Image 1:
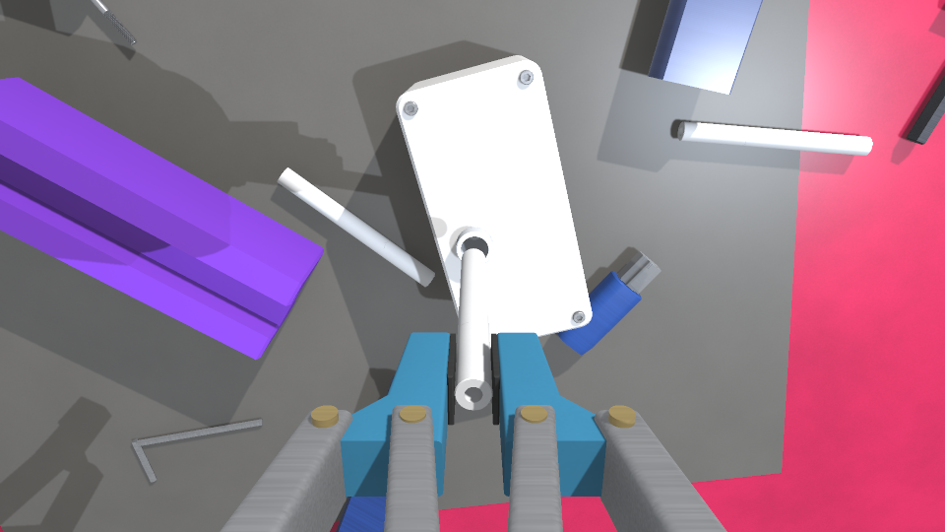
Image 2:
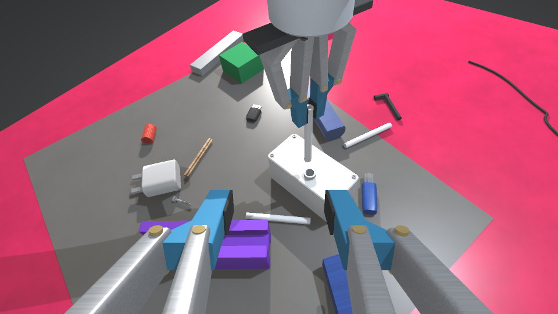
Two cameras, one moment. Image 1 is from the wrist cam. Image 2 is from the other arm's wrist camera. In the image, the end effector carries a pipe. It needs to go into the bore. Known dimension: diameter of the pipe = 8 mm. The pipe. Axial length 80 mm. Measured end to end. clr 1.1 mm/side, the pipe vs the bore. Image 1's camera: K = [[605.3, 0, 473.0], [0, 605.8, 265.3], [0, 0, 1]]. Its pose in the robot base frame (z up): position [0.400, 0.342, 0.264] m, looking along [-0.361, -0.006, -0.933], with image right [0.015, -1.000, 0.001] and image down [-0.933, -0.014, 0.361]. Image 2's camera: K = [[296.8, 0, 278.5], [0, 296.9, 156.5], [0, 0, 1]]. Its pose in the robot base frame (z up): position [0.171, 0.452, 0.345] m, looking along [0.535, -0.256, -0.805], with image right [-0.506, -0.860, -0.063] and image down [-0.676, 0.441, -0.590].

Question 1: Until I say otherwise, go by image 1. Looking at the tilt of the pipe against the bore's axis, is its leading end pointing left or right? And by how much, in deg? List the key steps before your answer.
Leading end at (473, 259)
50 mm back along its center line: (473, 328)
If it were straight, that would be at (473, 328)
The difference has a component of 0.2 px left
At about 3.92 px/mm, that's 0.2 / 3.92 = 0.1 mm
Its rear end leans asin(0.1 / 50) = 0° that way
Answer: 0 degrees

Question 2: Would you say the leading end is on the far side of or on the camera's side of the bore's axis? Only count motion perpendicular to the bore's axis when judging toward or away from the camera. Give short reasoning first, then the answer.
Image 1: leading end at (473, 259), bore at (474, 249)
Image 2: leading end at (307, 159), bore at (309, 172)
Let g be the gap along the axis, d the offset away from image 1's camera, and s the offset to the right in image 1
s ≈ -0.4 mm
In image 1 it looks 3.3 mm out along the axis: 0.34 g + 0.94 d = 3.3
In image 2 it looks 14.5 mm out along the axis: 0.55 g - 0.67 d + 0.5 s = 14.5
Solving: g = 21.5 mm, d = -4.3 mm
Answer: camera's side

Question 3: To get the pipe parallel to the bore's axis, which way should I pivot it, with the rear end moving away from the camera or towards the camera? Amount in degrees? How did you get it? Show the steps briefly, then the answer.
If it were straight, the pipe would be seen about 21° from end-on
It's seen about 21° from end-on
Its rear end leans 21 - 21 = 0°
Answer: 0 degrees

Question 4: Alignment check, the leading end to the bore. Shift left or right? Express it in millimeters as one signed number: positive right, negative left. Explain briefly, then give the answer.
Leading end at (473, 259), bore at (474, 249)
Gap along the axis ≈ 21.7 mm
Pushed straight in, it lands at (473, 239)
Its miss has a component of 1.1 px left
Scale that way ≈ 2.72 px/mm
Offset = 1.1 / 2.72 = 0.4 mm
Answer: 0.4
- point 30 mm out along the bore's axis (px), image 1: (474, 281)
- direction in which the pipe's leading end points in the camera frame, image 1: [0.00, -0.36, 0.93]
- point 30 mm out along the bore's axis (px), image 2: (310, 157)
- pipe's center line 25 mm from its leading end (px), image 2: (308, 145)
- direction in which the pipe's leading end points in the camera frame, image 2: [0.06, 0.59, 0.81]
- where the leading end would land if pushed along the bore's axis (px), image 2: (307, 170)
